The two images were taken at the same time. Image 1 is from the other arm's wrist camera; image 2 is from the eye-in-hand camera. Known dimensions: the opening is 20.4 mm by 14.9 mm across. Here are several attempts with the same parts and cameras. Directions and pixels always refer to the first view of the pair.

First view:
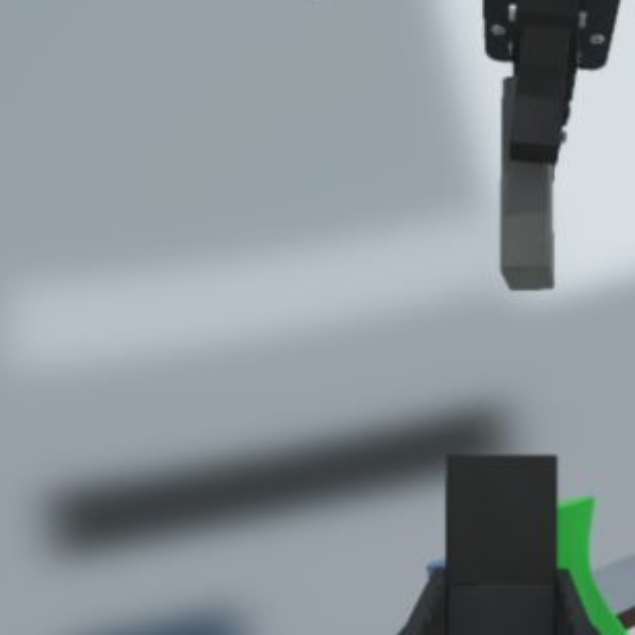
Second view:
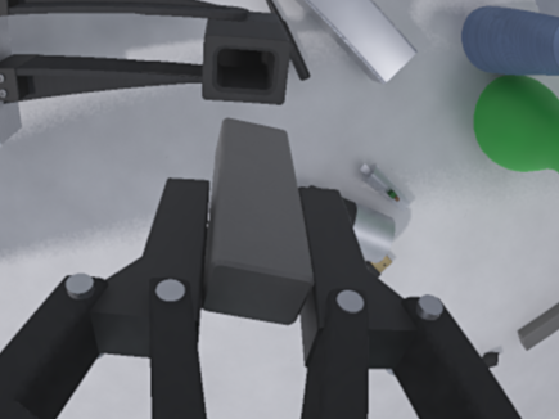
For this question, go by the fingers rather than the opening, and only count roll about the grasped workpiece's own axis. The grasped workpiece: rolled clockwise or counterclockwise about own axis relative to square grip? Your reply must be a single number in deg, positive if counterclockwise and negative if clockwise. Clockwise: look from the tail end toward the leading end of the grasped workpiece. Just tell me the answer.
-8
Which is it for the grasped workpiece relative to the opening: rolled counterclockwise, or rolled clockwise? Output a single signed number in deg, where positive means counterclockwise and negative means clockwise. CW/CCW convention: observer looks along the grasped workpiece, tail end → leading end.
-8

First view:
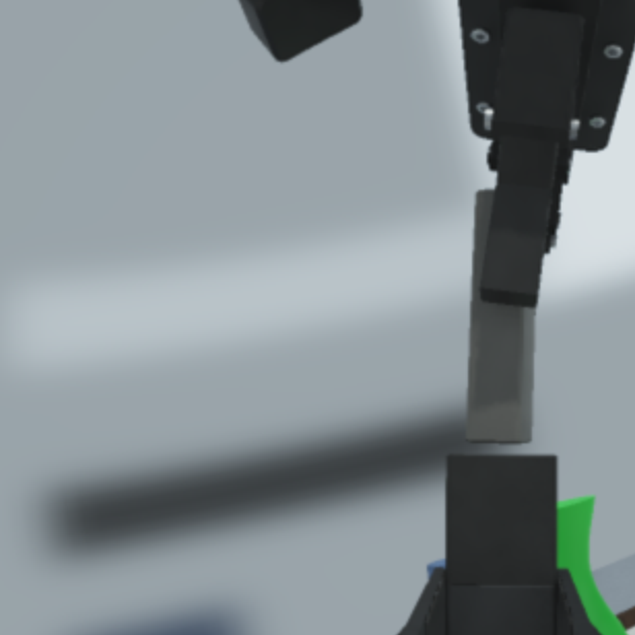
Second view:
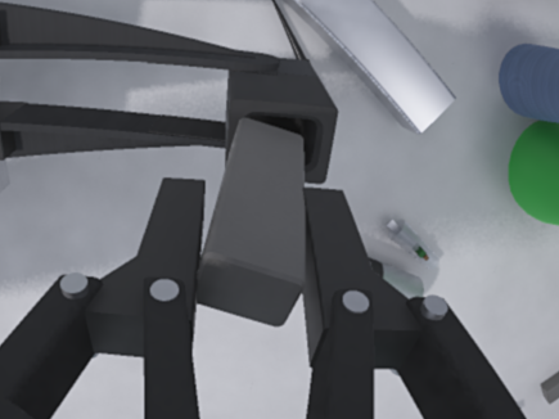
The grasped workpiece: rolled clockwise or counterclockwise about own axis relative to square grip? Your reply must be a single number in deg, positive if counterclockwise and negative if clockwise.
-12
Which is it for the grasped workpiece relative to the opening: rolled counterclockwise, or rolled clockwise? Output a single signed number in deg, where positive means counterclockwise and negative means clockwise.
-12
